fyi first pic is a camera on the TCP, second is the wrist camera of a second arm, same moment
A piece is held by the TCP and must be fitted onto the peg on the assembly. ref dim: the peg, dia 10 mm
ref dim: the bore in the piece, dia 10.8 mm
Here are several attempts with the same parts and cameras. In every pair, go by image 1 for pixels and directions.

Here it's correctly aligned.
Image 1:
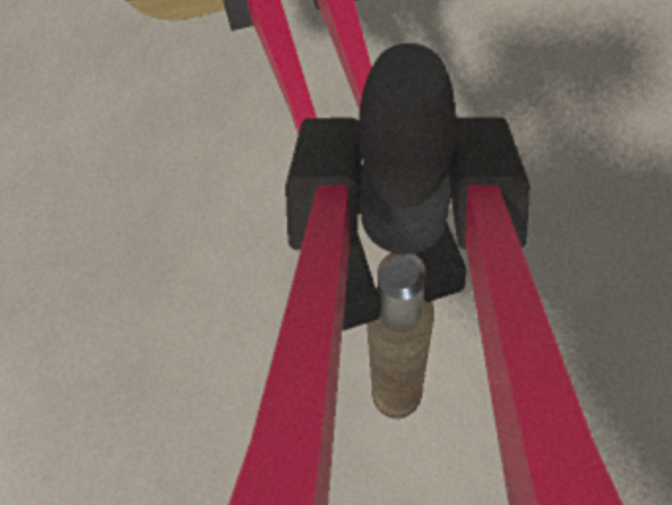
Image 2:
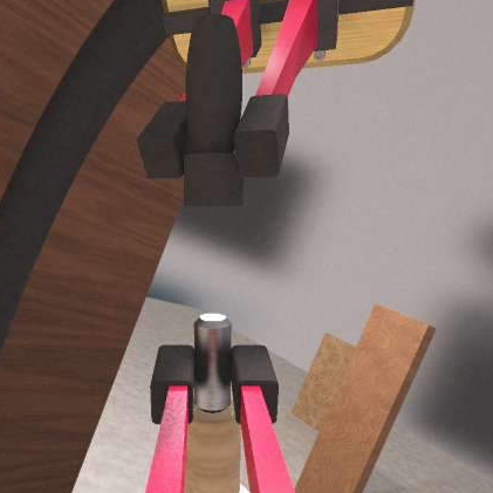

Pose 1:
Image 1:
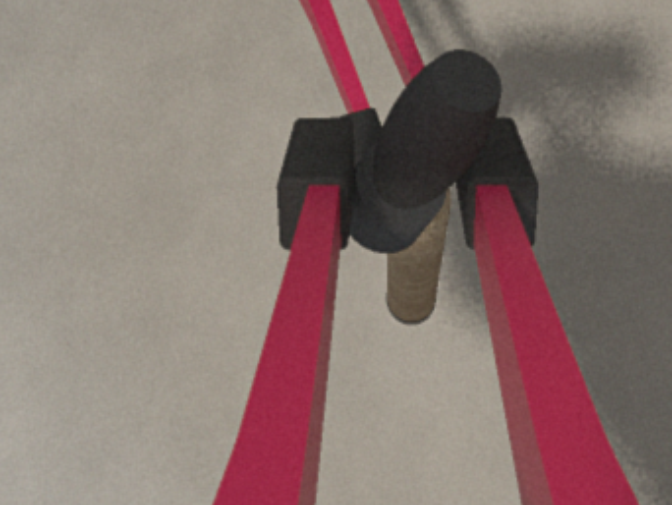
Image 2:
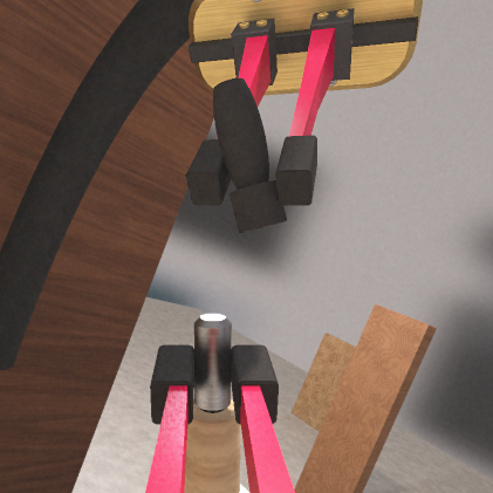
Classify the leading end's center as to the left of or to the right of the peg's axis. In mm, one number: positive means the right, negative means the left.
-7.2
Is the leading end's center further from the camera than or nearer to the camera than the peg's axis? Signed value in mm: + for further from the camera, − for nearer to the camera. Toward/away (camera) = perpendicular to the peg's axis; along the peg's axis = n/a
-24.5
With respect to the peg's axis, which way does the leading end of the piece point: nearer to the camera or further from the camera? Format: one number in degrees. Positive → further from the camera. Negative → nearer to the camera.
-1
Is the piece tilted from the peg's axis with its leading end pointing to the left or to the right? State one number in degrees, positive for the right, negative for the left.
-15
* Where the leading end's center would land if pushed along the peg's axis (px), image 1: (383, 257)
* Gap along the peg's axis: 22.4 mm
